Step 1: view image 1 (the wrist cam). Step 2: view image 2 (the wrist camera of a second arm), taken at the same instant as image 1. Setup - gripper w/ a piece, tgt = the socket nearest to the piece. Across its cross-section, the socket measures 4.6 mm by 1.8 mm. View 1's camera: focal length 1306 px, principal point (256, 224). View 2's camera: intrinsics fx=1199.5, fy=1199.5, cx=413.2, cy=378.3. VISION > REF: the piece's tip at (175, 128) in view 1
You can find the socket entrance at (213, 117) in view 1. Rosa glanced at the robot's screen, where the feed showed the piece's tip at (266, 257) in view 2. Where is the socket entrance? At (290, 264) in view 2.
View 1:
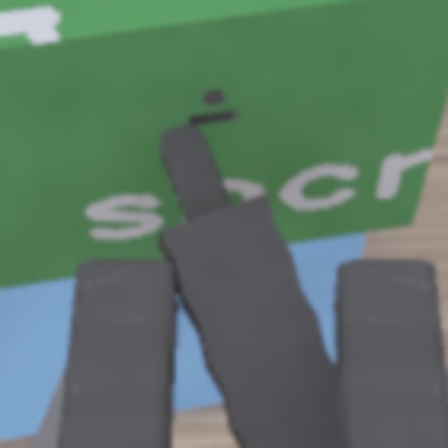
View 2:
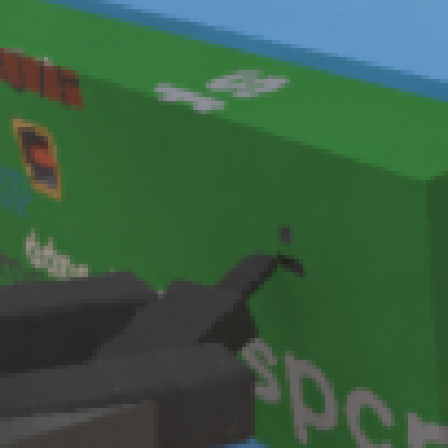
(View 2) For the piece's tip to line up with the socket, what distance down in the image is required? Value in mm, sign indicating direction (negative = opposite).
1.8
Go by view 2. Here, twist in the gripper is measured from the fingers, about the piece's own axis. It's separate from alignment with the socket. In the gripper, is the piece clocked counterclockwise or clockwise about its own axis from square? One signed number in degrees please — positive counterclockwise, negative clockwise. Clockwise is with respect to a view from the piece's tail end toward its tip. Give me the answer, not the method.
-5
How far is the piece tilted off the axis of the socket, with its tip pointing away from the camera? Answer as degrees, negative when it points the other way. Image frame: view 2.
4
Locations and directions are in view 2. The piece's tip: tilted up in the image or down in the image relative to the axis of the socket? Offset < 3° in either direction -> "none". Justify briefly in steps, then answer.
Tip at (266, 257)
10 mm back along its center line: (211, 311)
If it were straight, that would be at (193, 289)
The difference has a component of 27.3 px down in the image
At about 9.4 px/mm, that's 27.3 / 9.4 = 2.9 mm
Its tail end leans asin(2.9 / 10) = 17° that way, so its tip points up in the image
Final answer: up
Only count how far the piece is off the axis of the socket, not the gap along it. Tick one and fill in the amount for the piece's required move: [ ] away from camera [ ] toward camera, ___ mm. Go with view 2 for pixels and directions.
Toward camera, 3.1 mm
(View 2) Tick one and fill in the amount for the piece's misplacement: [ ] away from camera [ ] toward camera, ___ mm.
Away from camera, 3.1 mm
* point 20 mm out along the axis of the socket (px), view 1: (252, 318)
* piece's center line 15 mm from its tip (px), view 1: (236, 280)
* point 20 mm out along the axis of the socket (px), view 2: (137, 333)
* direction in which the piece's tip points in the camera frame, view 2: [0.52, -0.64, 0.57]
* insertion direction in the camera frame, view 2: [0.71, -0.40, 0.58]
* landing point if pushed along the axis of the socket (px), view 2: (270, 256)
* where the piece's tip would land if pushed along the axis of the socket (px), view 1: (174, 123)
